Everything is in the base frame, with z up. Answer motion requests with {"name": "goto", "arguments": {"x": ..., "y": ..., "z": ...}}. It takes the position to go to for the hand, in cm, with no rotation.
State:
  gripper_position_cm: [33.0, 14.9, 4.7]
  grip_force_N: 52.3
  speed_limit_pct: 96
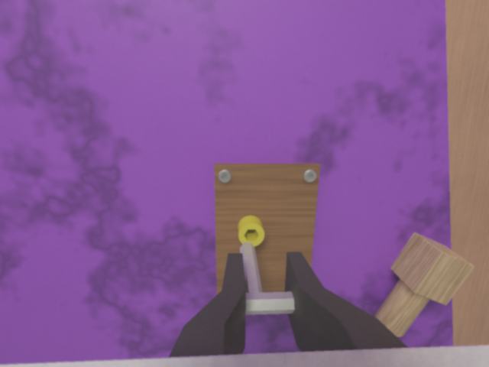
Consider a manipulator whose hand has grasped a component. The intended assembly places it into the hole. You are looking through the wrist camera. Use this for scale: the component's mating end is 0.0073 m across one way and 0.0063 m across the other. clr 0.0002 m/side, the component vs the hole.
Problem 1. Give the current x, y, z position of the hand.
[33.0, 14.9, 4.7]
